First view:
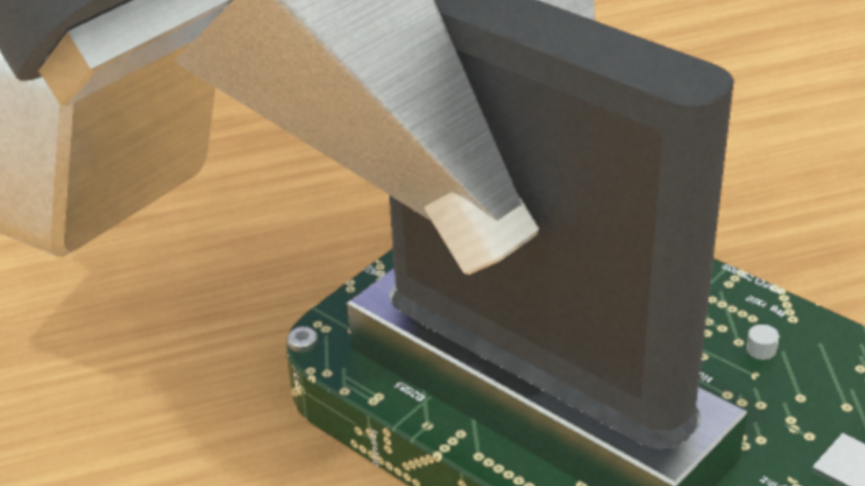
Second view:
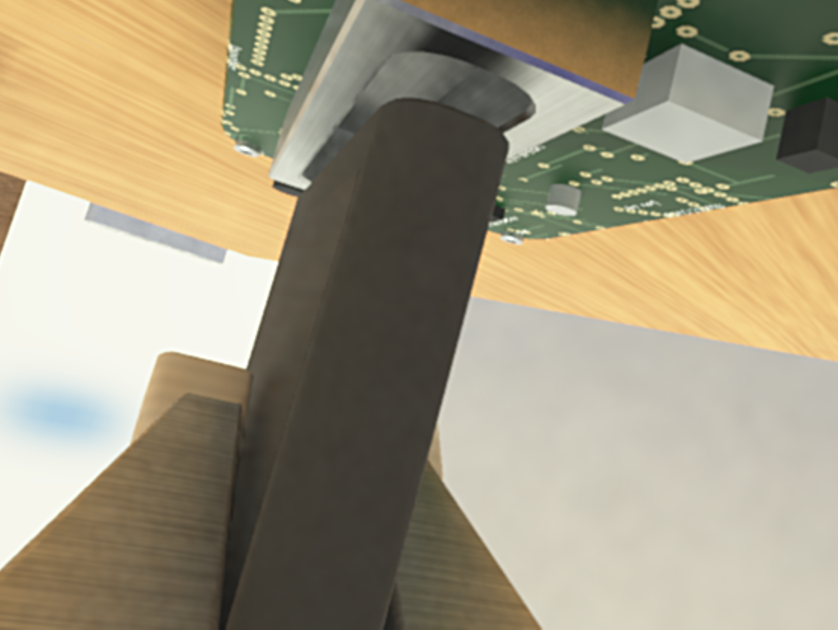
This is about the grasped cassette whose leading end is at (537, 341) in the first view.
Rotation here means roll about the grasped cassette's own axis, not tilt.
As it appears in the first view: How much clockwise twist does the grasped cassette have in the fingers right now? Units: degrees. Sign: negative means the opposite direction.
-3
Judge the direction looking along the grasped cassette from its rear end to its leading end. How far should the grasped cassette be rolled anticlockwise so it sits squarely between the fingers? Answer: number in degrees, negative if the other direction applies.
-3
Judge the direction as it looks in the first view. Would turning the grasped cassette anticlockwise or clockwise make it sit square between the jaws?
clockwise
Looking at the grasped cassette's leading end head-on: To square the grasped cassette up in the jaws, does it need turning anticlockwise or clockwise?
anticlockwise
